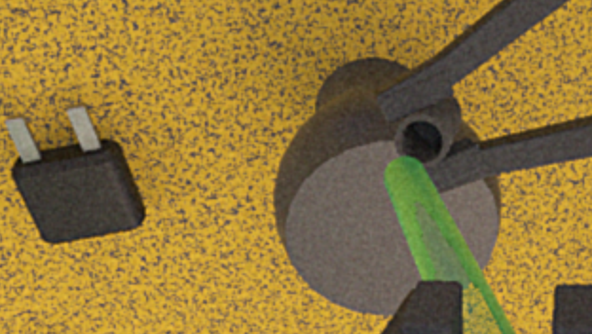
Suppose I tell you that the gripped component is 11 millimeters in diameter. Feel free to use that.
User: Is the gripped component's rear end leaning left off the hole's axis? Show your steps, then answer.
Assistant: Tip at (405, 177)
50 mm back along its center line: (428, 226)
If it were straight, that would be at (375, 230)
The difference has a component of 52.1 px right
At about 4.56 px/mm, that's 52.1 / 4.56 = 11.4 mm
Its rear end leans asin(11.4 / 50) = 13° that way, so its tip points left
Answer: no
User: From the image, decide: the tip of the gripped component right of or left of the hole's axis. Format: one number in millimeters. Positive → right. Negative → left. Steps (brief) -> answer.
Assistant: Tip at (405, 177), hole at (421, 141)
Gap along the axis ≈ 27.4 mm
Pushed straight in, it lands at (418, 155)
Its miss has a component of 4.0 px left
Scale that way ≈ 3.62 px/mm
Offset = 4.0 / 3.62 = 1.1 mm
Answer: -1.1
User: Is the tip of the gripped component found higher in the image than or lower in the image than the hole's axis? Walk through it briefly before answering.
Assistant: Tip at (405, 177), hole at (421, 141)
Gap along the axis ≈ 27.4 mm
Pushed straight in, it lands at (418, 155)
Its miss has a component of 13.3 px down in the image
Scale that way ≈ 3.63 px/mm
Offset = 13.3 / 3.63 = 3.7 mm
Answer: lower
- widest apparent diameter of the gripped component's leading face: 43 px
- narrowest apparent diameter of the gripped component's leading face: 42 px
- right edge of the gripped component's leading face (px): (426, 176)
